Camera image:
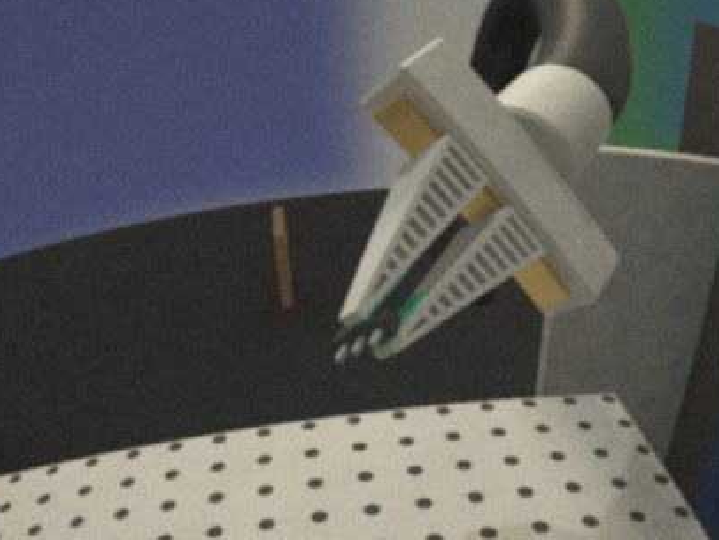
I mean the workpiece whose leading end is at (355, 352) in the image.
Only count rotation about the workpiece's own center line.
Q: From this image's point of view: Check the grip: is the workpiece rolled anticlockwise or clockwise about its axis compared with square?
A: Clockwise
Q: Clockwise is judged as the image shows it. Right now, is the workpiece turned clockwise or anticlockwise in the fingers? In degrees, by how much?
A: Clockwise, 11°
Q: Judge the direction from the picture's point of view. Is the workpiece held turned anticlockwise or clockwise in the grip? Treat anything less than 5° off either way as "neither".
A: Clockwise
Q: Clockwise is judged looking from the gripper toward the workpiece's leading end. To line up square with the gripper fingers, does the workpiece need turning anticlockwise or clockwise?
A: Clockwise
